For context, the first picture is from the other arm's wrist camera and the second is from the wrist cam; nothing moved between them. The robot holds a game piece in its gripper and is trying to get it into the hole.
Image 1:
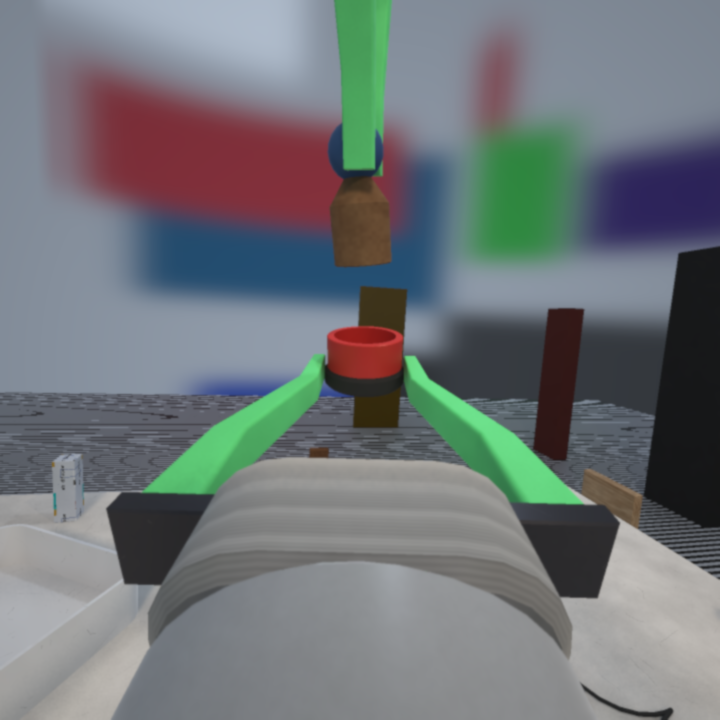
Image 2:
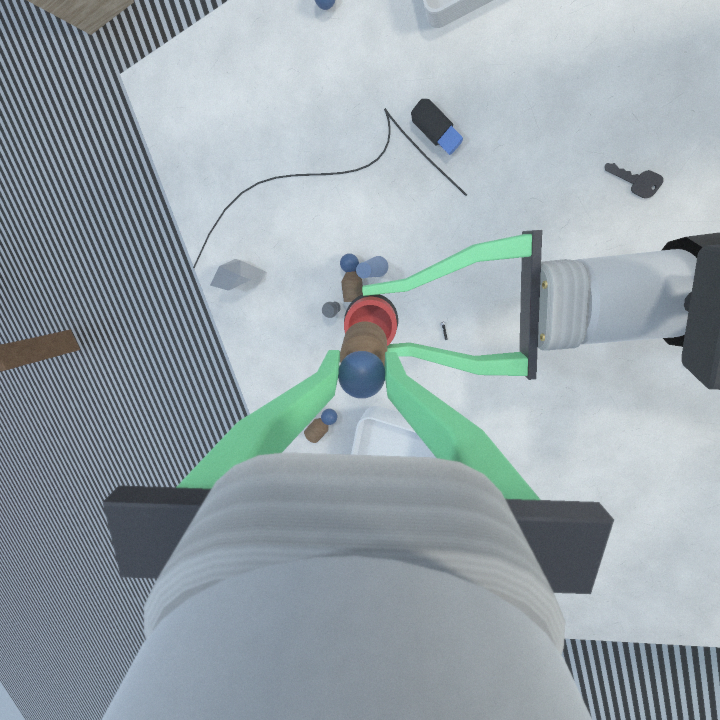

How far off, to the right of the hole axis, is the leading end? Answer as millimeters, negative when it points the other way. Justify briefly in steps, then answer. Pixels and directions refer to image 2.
Leading end at [365, 341], hole at [370, 326]
Gap along the axis ≈ 32.4 mm
Pushed straight in, it lands at [367, 329]
Its miss has a component of 2.5 px left
Scale that way ≈ 1.48 px/mm
Offset = 2.5 / 1.48 = 1.7 mm
Answer: -1.7
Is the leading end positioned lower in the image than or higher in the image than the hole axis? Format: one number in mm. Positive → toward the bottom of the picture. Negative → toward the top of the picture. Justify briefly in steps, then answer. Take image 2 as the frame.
Leading end at [365, 341], hole at [370, 326]
Gap along the axis ≈ 32.4 mm
Pushed straight in, it lands at [367, 329]
Its miss has a component of 2.5 px toward the bottom of the picture
Scale that way ≈ 1.45 px/mm
Offset = 2.5 / 1.45 = 1.7 mm
Answer: +1.7
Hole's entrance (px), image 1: [365, 335]
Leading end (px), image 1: [363, 264]
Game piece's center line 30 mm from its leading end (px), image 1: [358, 191]
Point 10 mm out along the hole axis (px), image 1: [365, 314]
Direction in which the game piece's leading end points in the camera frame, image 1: [0.07, 0.94, 0.33]
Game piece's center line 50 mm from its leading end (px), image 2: [361, 379]
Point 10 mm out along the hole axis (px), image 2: [369, 330]
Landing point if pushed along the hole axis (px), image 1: [361, 333]
